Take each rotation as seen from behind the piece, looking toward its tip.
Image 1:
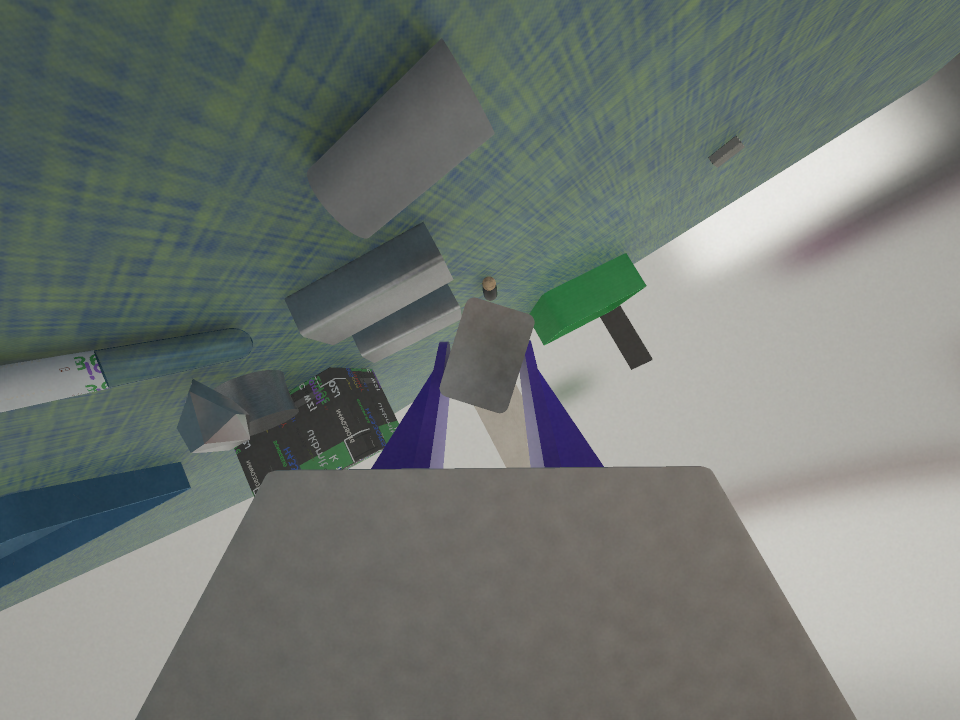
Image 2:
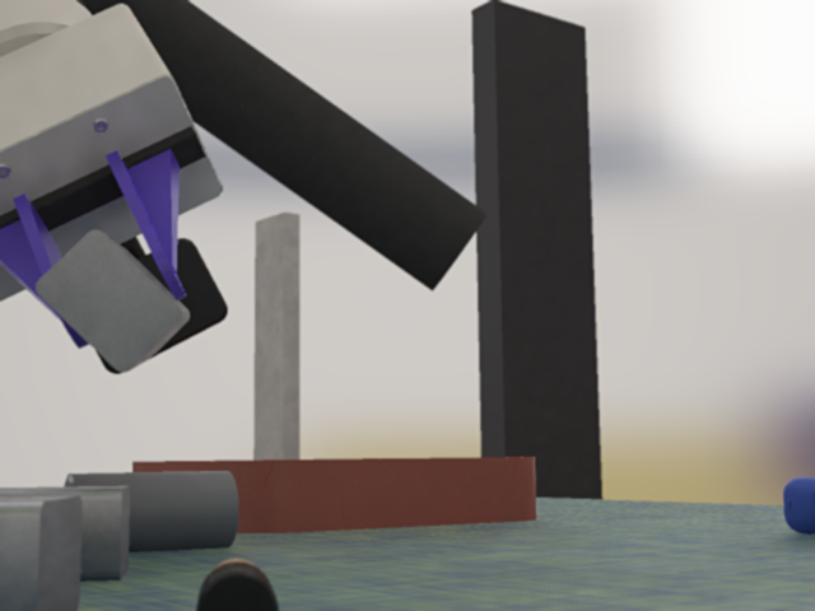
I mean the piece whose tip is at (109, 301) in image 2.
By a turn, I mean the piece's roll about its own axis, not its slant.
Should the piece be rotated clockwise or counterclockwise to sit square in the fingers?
Counterclockwise

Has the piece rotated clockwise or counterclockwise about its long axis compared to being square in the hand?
Clockwise
